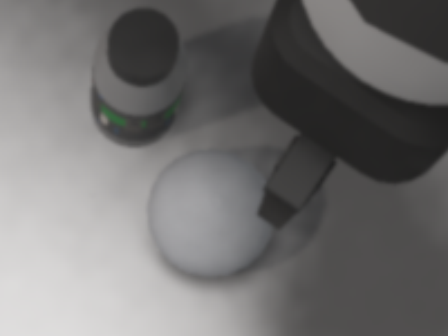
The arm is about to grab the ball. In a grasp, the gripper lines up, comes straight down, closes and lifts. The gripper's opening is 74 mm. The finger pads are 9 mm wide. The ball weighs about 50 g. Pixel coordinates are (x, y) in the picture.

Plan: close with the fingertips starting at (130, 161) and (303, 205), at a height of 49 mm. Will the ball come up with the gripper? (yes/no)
no
